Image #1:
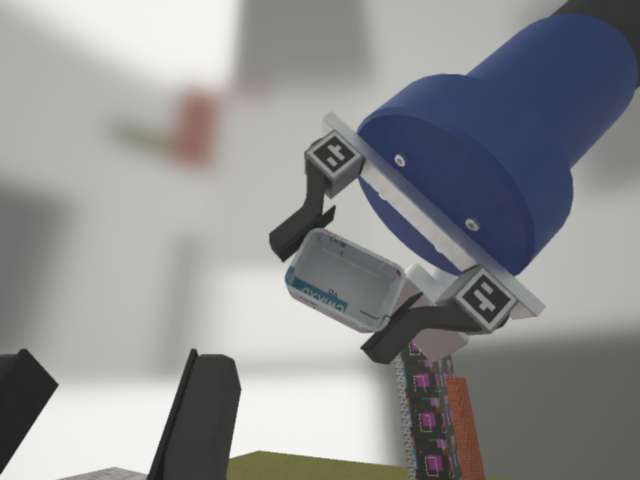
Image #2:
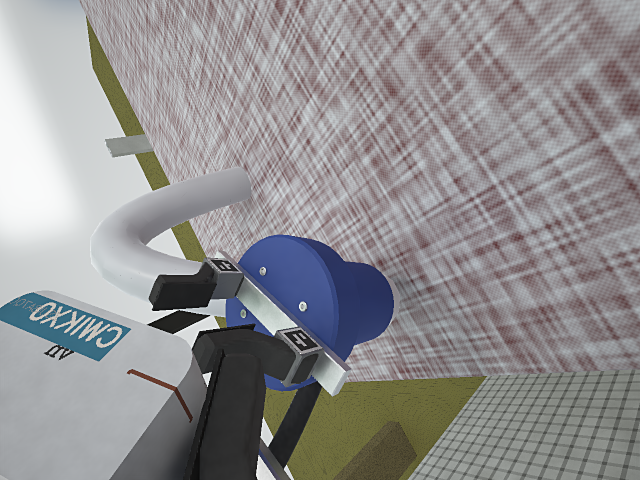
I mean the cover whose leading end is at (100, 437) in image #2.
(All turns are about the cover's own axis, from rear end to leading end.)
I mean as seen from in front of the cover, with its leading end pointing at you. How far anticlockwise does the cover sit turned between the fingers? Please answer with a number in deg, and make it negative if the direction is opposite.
+21

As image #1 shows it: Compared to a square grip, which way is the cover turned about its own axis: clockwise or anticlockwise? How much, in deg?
Anticlockwise, 21°

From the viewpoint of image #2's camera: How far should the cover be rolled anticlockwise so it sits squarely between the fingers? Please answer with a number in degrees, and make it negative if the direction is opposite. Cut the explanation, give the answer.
+21

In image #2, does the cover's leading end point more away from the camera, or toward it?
Away

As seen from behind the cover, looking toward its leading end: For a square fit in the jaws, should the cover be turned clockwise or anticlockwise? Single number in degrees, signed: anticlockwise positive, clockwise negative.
+21
